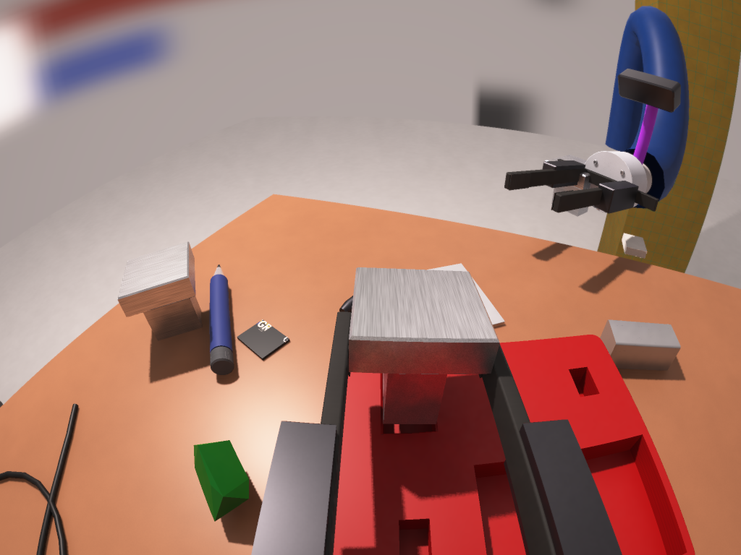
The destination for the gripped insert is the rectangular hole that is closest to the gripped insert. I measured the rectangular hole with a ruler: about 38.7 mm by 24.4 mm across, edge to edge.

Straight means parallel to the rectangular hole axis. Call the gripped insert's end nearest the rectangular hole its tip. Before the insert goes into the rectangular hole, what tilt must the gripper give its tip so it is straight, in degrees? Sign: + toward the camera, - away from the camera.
-7.4°
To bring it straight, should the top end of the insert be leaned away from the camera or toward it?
Lean it 7.4 degrees toward the camera.
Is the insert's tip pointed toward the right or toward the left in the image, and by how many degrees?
Toward the left, 4.8°
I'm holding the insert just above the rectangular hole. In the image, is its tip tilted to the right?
No
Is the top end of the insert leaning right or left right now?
Right
